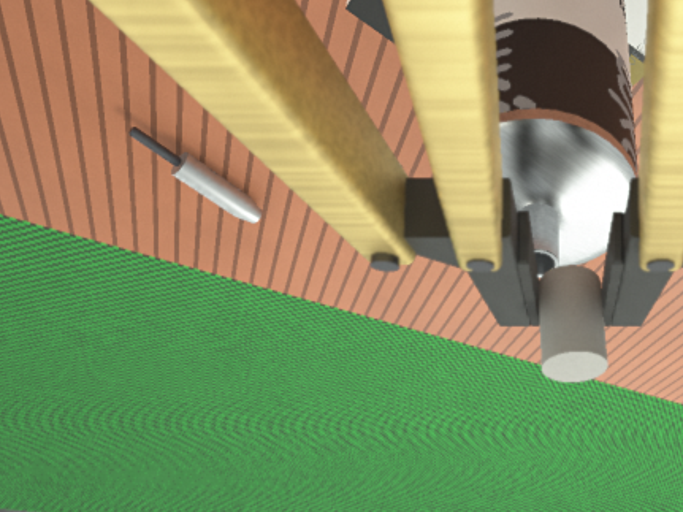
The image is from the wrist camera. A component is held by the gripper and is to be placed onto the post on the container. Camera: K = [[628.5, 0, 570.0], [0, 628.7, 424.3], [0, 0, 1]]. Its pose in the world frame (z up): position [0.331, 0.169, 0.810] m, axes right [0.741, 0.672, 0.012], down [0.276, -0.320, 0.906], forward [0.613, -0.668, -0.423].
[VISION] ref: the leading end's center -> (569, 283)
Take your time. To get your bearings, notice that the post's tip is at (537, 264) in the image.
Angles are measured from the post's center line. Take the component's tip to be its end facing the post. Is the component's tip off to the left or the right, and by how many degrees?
The left, 3°
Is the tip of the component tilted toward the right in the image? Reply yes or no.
no
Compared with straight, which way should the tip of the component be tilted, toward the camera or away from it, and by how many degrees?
Away from the camera, 3°
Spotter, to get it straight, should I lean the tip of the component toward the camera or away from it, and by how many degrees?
Away from the camera, 3°
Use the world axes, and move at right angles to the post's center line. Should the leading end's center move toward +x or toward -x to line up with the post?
-x
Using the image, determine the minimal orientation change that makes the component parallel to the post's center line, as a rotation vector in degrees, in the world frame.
[0, -4, 0]
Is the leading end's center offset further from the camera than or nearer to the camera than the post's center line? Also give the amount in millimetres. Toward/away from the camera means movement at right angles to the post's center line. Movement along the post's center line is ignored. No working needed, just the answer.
Nearer, 1.4 mm
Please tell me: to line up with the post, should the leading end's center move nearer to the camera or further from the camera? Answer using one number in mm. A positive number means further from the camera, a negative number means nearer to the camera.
1.4
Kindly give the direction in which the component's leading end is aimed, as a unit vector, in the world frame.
[-0.07, 0.01, -1.00]
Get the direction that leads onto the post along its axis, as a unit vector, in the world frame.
[0.00, 0.00, -1.00]
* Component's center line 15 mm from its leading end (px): (573, 341)
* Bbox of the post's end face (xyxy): [516, 249, 559, 277]
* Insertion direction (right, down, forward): [-0.01, -0.91, 0.42]
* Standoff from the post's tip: 6.5 mm
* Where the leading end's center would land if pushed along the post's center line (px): (568, 260)
